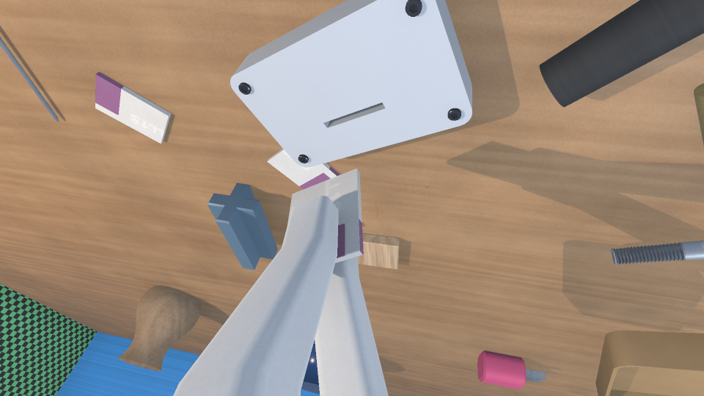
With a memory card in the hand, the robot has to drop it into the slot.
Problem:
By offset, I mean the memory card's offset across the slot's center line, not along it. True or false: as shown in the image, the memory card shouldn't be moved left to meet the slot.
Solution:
True
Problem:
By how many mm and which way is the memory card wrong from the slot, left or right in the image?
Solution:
1.8 mm left
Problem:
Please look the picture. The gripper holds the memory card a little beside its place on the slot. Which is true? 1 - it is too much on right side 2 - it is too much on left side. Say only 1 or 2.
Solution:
2
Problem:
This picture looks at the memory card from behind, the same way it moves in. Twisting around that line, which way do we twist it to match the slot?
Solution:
Counterclockwise.
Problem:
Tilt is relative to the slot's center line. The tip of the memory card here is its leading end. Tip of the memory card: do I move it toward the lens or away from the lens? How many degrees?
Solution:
Toward the lens, 10°
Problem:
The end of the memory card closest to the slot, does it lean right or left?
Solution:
It leans left.
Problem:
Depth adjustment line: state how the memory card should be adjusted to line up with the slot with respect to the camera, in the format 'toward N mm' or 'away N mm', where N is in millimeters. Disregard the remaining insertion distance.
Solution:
toward 7.5 mm
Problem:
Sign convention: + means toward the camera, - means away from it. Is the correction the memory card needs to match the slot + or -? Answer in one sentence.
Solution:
The correction is +.
